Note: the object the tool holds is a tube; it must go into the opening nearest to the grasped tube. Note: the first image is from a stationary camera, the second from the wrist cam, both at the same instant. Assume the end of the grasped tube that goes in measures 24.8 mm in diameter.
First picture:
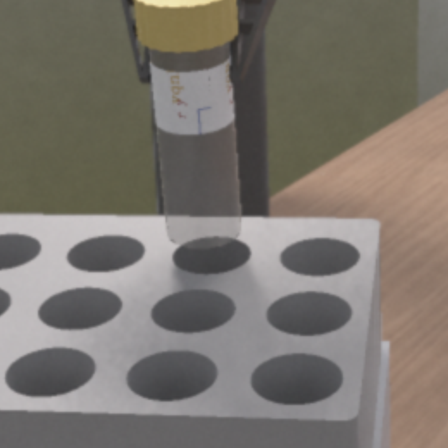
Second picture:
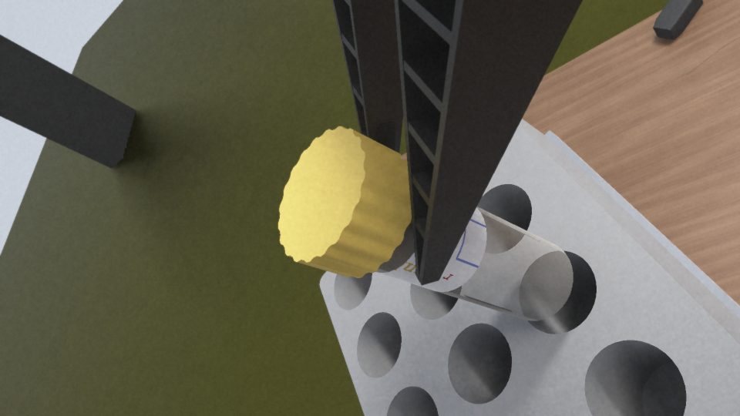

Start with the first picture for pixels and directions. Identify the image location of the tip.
(204, 232)
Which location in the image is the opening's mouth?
(211, 254)
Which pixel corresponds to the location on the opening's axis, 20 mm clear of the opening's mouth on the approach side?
(207, 201)
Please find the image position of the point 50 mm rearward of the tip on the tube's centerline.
(192, 93)
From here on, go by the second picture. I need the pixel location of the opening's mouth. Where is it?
(555, 291)
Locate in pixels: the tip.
(537, 281)
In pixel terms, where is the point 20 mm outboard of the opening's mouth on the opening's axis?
(519, 275)
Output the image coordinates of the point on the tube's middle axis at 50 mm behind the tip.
(425, 236)
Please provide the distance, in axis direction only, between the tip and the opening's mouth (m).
0.0084 m
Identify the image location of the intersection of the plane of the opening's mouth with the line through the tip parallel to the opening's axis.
(552, 287)
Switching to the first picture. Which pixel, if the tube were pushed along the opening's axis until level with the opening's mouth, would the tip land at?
(206, 255)
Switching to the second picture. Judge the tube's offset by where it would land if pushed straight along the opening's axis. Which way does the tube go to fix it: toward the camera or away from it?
Toward the camera, 1.7 mm.
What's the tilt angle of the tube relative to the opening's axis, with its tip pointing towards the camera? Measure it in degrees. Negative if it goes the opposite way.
0
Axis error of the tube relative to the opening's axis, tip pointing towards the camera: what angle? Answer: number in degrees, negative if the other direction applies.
0
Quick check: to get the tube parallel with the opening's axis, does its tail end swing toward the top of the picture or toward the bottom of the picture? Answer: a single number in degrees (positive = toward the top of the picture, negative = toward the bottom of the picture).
1
